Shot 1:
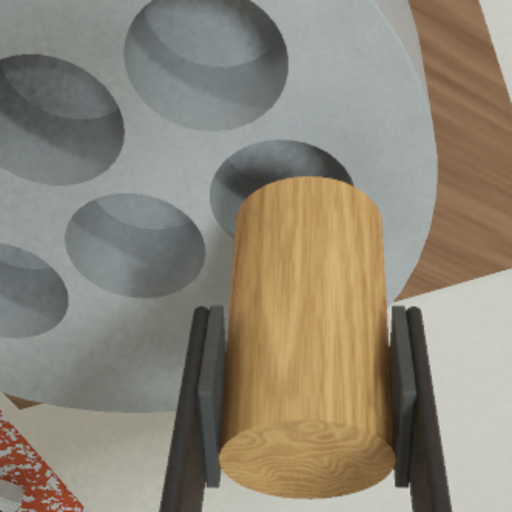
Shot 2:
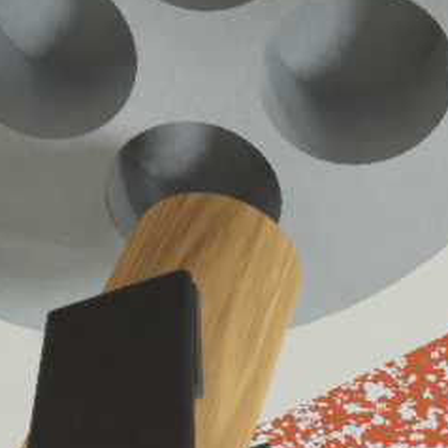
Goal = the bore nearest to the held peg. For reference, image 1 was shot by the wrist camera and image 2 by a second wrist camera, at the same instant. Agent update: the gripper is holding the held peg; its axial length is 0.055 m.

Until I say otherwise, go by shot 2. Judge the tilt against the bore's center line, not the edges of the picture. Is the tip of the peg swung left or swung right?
It's swung right.

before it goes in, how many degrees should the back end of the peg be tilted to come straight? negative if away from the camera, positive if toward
+4.7°

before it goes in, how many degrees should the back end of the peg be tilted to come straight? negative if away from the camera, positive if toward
+4.7°

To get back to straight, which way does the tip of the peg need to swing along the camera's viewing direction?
Away from the camera

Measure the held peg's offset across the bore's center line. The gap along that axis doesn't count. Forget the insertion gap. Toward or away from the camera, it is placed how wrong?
Too far away from the camera

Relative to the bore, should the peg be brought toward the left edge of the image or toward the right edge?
It should be brought toward the left edge.
